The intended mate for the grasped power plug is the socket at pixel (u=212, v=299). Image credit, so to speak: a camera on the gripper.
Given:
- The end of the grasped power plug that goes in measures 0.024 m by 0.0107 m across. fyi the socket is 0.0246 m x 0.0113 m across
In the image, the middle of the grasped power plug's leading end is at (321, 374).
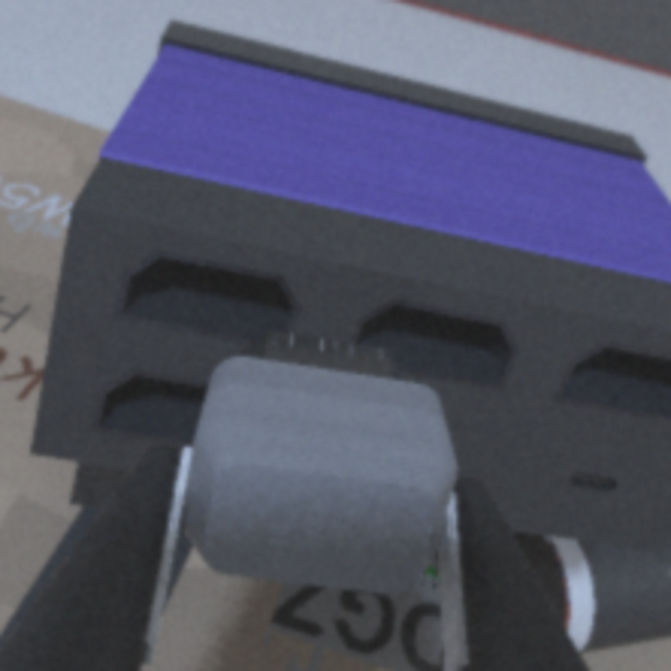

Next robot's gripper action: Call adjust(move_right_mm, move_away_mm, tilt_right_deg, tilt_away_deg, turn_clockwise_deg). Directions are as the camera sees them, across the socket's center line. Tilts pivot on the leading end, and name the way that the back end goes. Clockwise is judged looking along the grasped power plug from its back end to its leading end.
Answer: adjust(-16.9, -1.9, 0, 13, 3)
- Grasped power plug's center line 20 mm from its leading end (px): (320, 456)
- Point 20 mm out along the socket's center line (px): (189, 394)
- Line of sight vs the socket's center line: 36.5°
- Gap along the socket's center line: 0.0118 m
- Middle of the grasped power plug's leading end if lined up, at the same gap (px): (199, 351)
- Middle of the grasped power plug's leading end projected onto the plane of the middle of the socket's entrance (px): (323, 321)
